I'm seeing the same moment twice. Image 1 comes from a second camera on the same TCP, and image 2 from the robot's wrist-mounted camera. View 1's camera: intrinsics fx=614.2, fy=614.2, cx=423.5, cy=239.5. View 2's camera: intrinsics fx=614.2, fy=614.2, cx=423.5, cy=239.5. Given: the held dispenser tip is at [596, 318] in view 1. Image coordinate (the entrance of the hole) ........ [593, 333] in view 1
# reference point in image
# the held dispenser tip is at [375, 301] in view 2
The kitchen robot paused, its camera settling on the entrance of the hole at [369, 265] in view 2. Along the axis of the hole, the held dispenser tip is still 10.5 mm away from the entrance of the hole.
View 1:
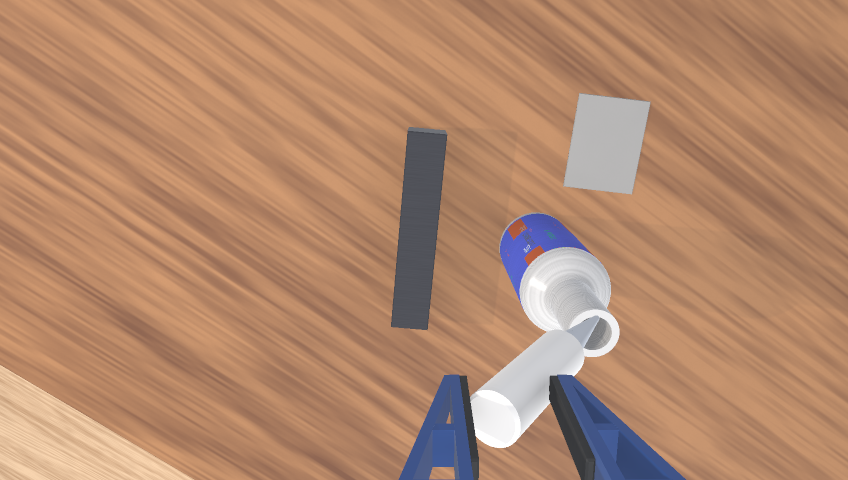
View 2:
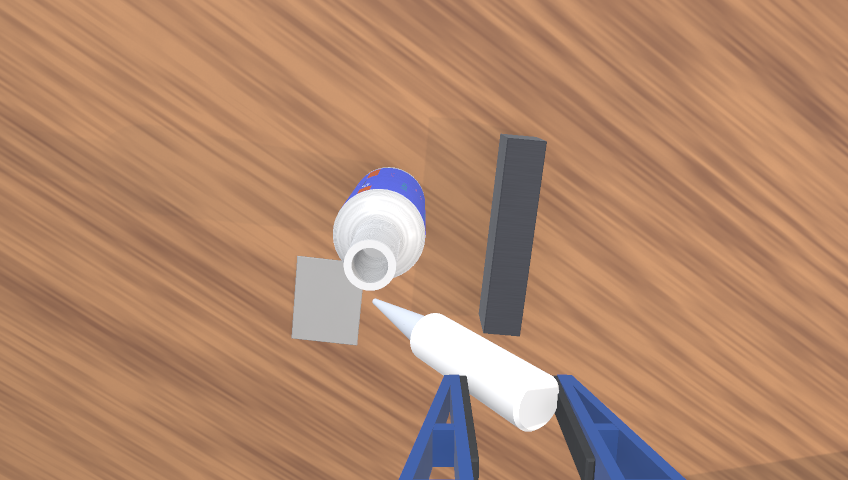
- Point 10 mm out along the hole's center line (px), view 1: [601, 344]
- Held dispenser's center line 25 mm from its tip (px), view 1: [573, 340]
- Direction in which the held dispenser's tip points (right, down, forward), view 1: [0.54, -0.19, 0.82]
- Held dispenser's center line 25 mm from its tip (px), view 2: [410, 323]
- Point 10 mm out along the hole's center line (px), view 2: [367, 273]
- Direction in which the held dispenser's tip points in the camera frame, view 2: [-0.54, -0.21, 0.82]
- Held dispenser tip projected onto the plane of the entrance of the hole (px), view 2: [377, 292]
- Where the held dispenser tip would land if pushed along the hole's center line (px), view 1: [589, 308]

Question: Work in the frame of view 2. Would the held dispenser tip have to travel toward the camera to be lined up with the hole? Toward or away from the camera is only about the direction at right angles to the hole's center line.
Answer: Yes

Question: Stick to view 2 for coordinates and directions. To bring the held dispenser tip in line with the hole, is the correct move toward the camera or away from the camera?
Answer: Toward

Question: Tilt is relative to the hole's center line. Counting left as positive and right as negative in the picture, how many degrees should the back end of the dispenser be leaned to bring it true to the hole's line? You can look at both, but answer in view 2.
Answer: 31°

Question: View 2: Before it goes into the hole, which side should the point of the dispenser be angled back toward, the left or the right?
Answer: It should be angled back toward the right.

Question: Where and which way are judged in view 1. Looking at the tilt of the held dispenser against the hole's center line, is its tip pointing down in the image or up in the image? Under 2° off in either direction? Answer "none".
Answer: none

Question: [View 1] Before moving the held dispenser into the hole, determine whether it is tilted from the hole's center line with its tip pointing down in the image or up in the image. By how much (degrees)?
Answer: 1° down
